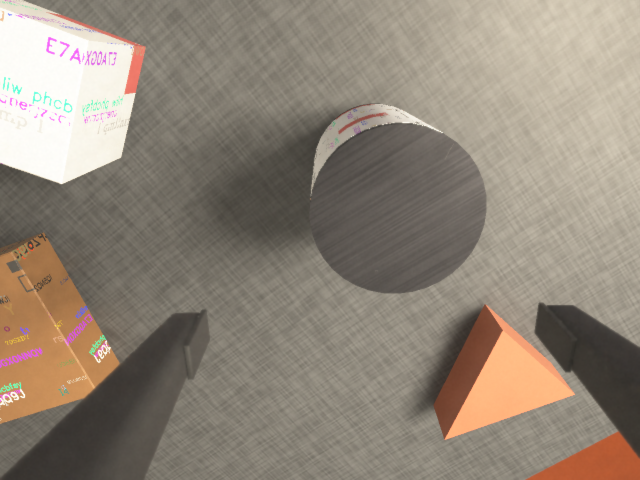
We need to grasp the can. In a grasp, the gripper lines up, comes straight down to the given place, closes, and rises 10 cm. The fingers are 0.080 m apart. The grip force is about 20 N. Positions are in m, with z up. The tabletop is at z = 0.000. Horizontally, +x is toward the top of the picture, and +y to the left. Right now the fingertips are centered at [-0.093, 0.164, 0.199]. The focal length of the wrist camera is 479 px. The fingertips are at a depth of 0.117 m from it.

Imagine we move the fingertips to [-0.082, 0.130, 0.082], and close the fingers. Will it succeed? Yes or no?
No

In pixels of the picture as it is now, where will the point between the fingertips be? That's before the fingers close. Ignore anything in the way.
[421, 173]

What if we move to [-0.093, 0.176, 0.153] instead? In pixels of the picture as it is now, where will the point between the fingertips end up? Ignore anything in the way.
[324, 252]

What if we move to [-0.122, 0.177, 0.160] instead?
[321, 337]

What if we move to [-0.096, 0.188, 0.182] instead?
[280, 301]

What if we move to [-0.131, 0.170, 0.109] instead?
[337, 295]

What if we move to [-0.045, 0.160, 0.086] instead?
[360, 93]

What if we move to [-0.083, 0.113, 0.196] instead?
[583, 278]

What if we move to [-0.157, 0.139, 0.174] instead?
[431, 452]

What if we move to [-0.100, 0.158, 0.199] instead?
[394, 345]
